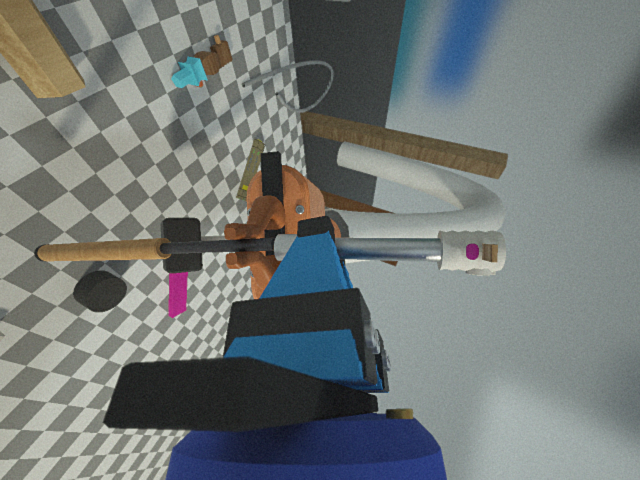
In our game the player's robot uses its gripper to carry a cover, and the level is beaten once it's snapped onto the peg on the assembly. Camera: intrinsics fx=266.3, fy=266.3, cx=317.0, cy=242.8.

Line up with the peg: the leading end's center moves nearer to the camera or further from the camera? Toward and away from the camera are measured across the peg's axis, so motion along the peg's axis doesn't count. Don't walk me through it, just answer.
Further
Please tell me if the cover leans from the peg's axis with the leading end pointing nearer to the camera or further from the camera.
Nearer
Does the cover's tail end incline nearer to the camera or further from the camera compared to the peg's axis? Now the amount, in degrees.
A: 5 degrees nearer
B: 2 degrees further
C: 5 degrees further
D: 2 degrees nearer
C
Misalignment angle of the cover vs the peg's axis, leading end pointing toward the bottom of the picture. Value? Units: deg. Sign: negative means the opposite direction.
-3
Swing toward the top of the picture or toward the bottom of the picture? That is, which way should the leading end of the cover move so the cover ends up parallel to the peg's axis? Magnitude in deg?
Down, 3 degrees
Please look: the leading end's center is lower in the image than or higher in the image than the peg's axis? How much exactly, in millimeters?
Lower, 1.3 mm
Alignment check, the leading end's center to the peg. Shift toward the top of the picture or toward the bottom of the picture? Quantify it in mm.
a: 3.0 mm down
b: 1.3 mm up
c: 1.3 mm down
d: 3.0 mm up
b
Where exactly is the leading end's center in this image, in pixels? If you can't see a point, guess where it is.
x=279, y=247
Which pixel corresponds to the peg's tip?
x=274, y=244
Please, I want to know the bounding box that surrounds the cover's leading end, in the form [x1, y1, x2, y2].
[273, 233, 284, 260]
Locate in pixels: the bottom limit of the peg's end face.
x=274, y=250
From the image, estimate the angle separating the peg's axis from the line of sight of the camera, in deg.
60 degrees
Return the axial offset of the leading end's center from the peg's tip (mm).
2.7 mm
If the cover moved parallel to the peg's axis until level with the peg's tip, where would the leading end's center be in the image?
x=272, y=247
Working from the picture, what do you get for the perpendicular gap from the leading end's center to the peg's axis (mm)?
1.9 mm
